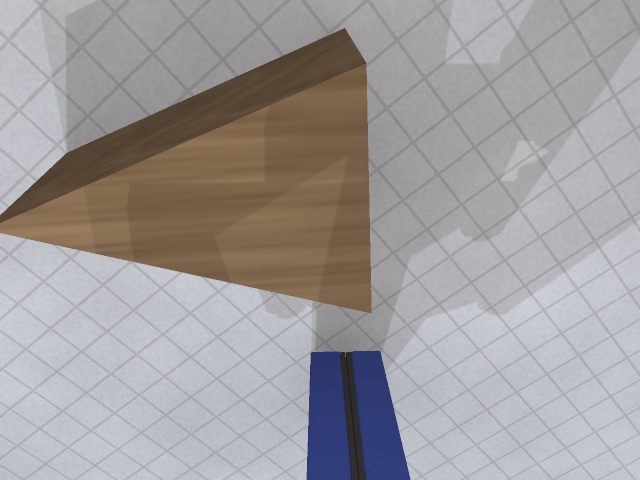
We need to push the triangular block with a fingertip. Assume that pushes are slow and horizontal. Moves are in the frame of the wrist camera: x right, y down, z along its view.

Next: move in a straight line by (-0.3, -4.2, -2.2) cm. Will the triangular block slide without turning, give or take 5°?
No

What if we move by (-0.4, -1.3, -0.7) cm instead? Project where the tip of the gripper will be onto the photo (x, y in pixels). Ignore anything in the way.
(323, 325)
